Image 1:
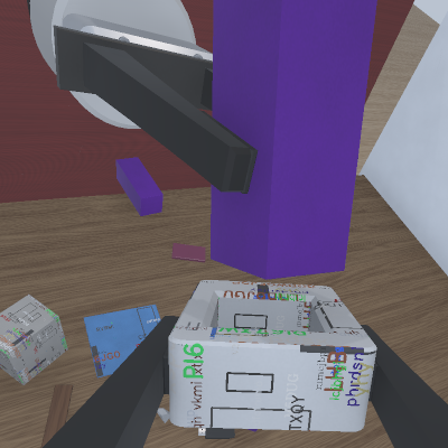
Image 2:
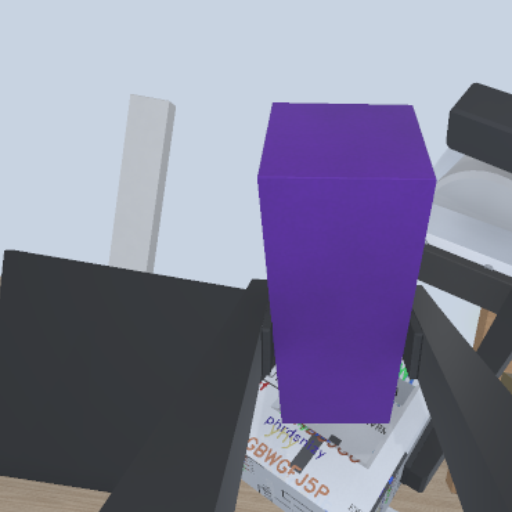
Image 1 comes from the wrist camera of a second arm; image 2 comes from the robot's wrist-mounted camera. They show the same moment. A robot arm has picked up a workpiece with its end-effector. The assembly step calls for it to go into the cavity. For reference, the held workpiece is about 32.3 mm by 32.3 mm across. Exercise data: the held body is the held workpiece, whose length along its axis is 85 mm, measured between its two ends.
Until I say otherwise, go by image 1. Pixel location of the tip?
(275, 265)
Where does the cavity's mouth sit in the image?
(266, 308)
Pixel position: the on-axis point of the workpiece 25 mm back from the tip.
(281, 187)
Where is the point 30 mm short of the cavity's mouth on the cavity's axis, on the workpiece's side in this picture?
(272, 216)
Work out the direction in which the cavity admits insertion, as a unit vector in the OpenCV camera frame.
[-0.07, 0.95, 0.31]
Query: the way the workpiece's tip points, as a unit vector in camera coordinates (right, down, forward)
[-0.06, 0.95, 0.30]
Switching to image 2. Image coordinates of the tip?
(335, 378)
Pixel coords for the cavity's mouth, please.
(348, 393)
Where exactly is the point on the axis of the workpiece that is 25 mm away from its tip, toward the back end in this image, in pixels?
(337, 328)
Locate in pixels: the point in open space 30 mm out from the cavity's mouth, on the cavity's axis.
(352, 338)
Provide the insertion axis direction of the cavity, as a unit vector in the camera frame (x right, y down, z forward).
[-0.02, 0.74, 0.67]
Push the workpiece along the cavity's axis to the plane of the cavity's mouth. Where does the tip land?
(334, 402)
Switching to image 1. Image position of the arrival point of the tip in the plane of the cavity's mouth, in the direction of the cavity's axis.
(273, 304)
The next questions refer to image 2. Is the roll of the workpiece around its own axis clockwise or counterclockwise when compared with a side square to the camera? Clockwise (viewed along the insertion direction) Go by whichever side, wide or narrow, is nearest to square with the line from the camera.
counterclockwise
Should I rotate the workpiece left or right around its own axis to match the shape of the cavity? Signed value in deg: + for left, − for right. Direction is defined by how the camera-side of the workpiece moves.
34
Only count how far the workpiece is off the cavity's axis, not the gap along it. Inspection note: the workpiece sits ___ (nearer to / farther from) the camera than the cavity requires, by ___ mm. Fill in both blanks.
Nearer to, 3.7 mm
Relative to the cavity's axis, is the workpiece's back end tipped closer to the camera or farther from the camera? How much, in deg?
0°
